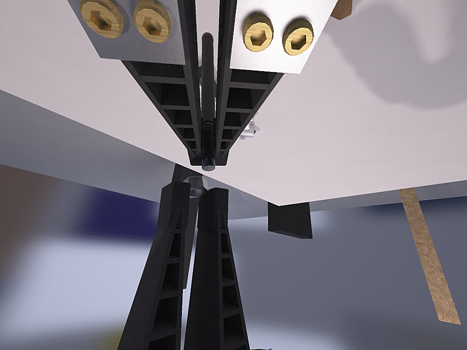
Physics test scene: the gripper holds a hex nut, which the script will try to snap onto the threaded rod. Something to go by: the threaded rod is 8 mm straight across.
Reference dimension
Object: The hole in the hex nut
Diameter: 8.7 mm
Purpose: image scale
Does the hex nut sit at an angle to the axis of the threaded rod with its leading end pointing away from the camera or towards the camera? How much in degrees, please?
away, 7°
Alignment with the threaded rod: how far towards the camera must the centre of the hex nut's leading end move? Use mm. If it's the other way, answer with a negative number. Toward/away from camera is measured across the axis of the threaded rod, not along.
+2.2
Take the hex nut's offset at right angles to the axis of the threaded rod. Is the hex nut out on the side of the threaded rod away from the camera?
Yes
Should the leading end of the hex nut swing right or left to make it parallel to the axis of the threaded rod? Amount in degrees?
right, 9°
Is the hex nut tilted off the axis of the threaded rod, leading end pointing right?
no
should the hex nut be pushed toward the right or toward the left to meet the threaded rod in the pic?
toward the right
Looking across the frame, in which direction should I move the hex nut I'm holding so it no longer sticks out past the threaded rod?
To the right.
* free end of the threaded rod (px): (208, 168)
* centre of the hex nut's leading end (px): (194, 182)
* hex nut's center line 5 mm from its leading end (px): (195, 189)
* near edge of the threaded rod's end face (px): (208, 165)
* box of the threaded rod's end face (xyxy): [201, 165, 215, 171]
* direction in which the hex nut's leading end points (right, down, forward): [-0.23, -0.85, 0.47]
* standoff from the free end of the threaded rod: 7.6 mm
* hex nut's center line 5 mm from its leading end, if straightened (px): (193, 190)
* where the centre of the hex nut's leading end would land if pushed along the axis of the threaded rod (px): (194, 170)
